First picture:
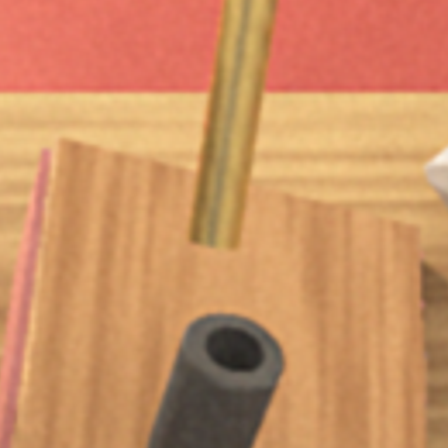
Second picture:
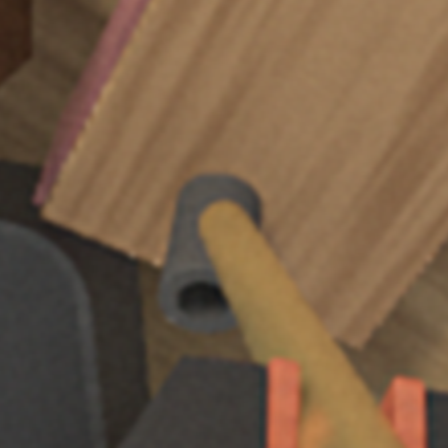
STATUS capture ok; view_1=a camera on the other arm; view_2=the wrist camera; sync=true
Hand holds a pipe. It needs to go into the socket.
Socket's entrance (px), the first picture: [234, 349]
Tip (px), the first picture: [212, 243]
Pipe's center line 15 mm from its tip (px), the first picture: [231, 121]
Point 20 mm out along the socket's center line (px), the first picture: [278, 228]
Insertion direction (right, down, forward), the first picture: [-0.35, 0.57, 0.74]
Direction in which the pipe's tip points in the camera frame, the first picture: [-0.20, 0.93, 0.31]
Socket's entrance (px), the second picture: [203, 301]
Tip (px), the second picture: [224, 226]
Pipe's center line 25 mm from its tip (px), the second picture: [243, 261]
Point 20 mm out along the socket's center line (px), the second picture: [185, 412]
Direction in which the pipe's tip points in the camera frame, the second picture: [-0.07, -0.12, 0.99]
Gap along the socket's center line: 2.0 mm
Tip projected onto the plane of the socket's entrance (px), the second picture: [226, 217]
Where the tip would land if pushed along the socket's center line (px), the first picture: [209, 255]
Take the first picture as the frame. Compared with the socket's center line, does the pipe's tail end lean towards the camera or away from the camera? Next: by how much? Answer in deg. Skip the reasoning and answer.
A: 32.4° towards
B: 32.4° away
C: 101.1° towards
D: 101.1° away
B
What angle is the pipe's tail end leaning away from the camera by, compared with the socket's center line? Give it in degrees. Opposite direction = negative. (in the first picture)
32.4
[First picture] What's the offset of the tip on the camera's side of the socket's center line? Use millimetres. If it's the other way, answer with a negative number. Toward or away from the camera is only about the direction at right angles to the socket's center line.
-14.1
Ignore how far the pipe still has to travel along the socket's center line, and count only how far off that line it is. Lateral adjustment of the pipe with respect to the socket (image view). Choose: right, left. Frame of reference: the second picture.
Left
